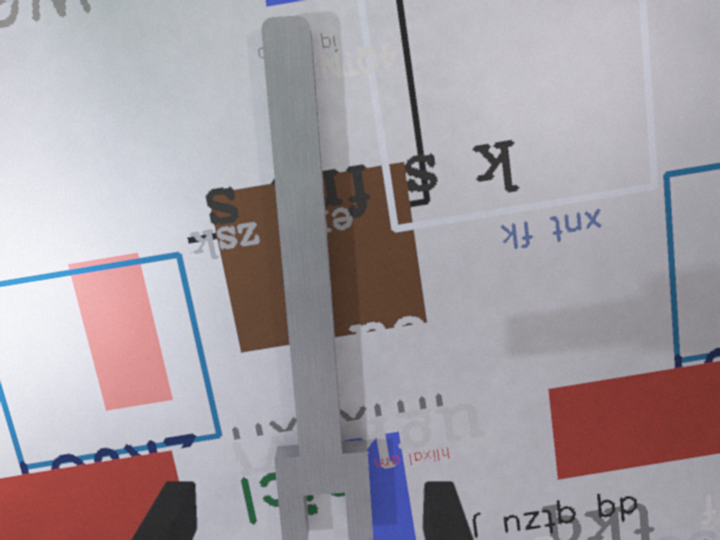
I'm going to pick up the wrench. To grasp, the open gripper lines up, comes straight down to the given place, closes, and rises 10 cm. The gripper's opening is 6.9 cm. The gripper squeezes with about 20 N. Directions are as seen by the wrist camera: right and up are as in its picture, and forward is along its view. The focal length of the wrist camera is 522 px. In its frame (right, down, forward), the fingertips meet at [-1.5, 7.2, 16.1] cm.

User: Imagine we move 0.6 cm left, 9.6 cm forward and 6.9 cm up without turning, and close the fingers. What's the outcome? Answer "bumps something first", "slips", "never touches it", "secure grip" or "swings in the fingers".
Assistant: secure grip
